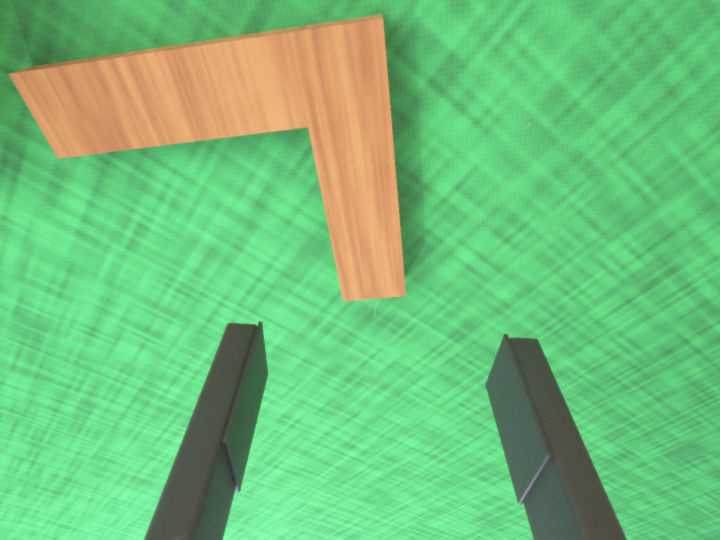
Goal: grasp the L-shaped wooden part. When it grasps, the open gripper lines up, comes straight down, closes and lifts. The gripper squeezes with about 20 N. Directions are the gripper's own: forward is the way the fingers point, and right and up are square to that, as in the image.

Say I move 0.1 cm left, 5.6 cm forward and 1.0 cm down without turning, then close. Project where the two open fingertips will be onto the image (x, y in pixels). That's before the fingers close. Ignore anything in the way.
(290, 263) and (452, 272)

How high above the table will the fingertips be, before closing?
0.7 cm

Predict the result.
It's held firmly, and lifts cleanly.

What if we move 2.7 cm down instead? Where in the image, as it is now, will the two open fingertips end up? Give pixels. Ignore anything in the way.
(272, 404) and (473, 414)

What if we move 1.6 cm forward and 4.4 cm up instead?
(264, 190) and (520, 205)
